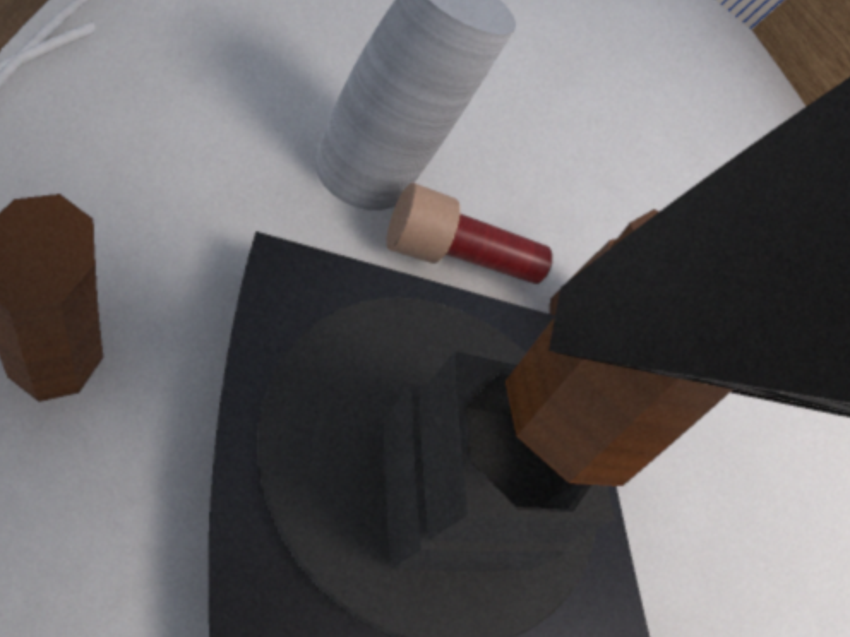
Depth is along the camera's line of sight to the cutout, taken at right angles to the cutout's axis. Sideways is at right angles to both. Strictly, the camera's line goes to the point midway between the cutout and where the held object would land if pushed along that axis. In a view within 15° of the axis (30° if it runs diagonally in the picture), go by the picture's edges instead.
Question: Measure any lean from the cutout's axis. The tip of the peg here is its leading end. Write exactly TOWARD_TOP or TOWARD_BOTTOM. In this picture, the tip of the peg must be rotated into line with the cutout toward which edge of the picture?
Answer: TOWARD_TOP

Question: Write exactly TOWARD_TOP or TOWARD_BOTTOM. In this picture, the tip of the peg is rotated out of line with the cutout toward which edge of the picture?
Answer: TOWARD_BOTTOM

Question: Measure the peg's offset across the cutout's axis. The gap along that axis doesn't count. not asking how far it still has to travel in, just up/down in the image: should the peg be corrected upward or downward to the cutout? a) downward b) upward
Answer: b

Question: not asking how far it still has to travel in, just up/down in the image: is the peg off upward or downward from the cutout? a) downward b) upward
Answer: a

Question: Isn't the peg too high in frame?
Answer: No

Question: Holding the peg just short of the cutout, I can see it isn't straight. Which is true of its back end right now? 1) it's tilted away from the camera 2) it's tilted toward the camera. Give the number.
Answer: 1

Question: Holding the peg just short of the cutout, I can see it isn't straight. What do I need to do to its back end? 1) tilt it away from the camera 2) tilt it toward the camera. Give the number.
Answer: 2
